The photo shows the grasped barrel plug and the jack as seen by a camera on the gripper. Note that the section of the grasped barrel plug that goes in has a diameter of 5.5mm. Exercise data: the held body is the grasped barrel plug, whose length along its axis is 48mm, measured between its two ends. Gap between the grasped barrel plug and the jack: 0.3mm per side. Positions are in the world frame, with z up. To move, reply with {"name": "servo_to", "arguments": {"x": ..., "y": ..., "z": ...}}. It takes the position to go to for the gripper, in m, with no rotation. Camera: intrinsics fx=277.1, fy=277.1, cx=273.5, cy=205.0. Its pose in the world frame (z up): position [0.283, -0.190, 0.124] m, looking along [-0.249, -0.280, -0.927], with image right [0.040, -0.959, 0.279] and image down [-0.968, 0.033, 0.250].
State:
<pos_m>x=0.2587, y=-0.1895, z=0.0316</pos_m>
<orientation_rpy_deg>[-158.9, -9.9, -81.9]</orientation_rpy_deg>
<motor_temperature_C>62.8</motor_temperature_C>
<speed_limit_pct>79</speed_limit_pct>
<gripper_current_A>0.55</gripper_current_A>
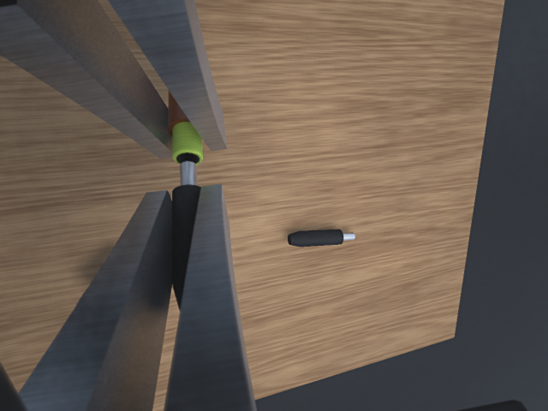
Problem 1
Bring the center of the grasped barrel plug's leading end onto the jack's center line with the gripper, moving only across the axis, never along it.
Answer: {"name": "servo_to", "arguments": {"x": 0.2587, "y": -0.1895, "z": 0.0316}}
